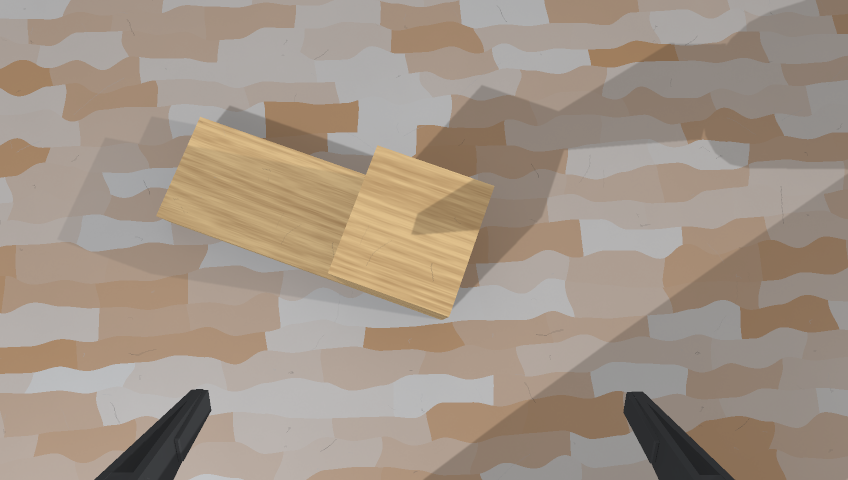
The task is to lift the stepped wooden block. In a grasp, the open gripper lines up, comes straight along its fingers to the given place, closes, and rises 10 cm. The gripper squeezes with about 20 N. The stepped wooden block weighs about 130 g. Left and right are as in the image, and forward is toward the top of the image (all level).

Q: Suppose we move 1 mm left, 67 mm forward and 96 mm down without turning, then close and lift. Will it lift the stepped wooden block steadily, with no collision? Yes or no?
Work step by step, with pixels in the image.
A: Open fingertips: (302, 203) and (527, 205)
Their height above the table: 36 mm
Way in: clear.
The fingers overlap it by 35 mm from their tips.
Width at the pads: 55 mm
Once gripped, the pads press on it head-on.
Weight: about 130 g
Center of mass: (367, 229)
The pads can hold that.
Answer: Yes

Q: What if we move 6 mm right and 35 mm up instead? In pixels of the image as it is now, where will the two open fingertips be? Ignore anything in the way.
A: (169, 426) and (741, 429)

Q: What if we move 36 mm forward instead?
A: (219, 241) and (615, 244)

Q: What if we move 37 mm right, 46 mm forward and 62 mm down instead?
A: (392, 241) and (658, 243)

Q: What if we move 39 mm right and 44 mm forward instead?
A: (385, 207) and (775, 210)
